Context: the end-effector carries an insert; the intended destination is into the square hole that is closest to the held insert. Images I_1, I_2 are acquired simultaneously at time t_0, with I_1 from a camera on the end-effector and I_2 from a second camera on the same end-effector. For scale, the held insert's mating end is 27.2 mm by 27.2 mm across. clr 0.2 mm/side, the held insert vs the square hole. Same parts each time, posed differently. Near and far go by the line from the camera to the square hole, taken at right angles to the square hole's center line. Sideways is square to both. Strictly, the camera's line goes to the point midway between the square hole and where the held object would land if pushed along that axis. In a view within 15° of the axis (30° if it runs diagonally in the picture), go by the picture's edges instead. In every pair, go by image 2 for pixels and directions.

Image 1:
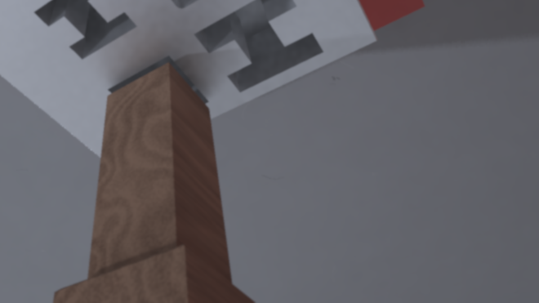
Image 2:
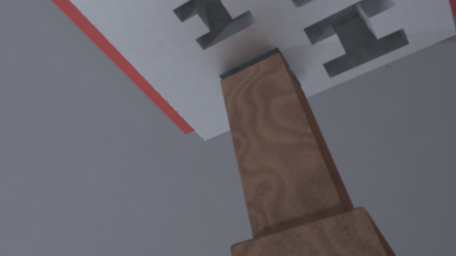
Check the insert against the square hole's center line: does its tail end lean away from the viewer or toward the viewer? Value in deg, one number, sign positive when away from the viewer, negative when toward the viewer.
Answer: 0
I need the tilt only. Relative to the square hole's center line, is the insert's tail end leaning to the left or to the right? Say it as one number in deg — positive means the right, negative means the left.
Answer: 0
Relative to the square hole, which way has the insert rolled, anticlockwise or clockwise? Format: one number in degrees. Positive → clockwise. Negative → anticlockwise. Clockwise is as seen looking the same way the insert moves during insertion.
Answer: 0
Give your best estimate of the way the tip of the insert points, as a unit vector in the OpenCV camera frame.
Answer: [0.01, -0.65, 0.76]

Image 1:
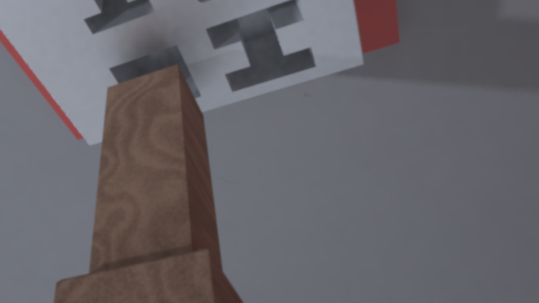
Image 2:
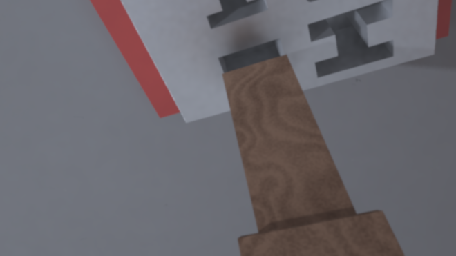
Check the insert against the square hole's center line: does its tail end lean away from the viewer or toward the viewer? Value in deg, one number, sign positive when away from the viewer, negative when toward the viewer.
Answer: 0
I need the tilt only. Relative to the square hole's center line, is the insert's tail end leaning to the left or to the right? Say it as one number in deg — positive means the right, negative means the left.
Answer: 0
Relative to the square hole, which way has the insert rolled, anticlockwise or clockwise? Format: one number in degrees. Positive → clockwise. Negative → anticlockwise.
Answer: 0
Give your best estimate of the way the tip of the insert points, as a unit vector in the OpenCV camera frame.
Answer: [0.00, -0.66, 0.75]
